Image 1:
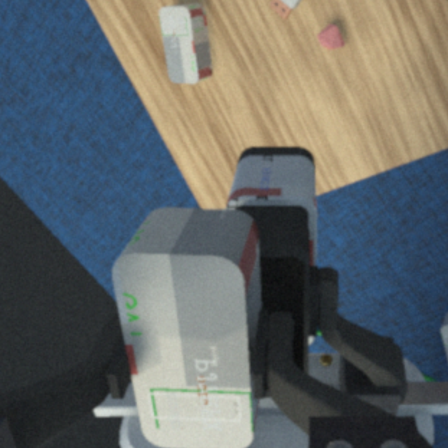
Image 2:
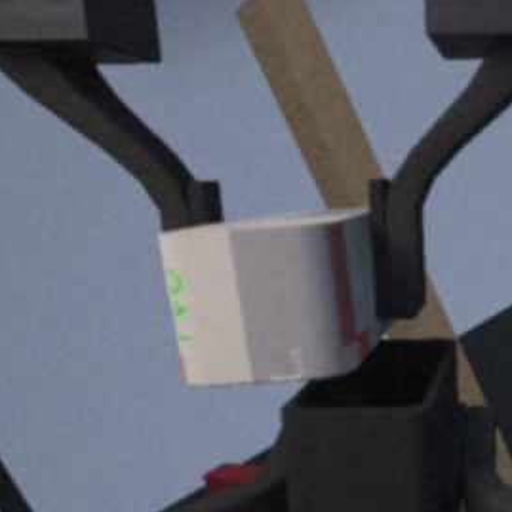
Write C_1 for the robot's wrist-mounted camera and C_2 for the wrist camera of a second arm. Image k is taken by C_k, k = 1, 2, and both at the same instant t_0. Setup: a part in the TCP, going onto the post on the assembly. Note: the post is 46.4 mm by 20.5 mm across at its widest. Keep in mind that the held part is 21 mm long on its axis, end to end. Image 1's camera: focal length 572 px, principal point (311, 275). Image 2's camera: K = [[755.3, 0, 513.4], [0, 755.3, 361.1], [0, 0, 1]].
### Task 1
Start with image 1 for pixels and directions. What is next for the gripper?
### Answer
Swing the part's rear end 3° right, pivoting on its leading end. Shift the part 15.2 mm right and 5.7 mm to the far side. Then push it straight on.
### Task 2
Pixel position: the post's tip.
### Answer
(268, 328)
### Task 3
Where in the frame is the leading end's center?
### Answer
(209, 306)
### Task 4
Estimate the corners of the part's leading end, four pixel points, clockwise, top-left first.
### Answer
(141, 206), (257, 209), (264, 389), (169, 385)
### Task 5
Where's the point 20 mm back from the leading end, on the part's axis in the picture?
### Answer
(189, 359)
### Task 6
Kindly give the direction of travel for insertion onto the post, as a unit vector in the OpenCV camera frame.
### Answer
[-0.01, -0.51, 0.86]
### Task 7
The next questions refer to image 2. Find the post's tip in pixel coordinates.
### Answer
(382, 369)
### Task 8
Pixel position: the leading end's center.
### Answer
(310, 342)
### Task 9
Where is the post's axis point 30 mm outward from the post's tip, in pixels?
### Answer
(372, 179)
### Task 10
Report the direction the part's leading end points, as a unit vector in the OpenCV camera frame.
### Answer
[0.07, 0.97, 0.25]
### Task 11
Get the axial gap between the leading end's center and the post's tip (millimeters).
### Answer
2.6 mm
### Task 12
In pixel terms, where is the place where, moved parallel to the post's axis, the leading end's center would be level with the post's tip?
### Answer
(312, 357)
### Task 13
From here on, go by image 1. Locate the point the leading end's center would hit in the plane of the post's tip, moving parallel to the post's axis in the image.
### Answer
(210, 300)
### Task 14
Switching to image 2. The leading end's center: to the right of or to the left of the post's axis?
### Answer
Left
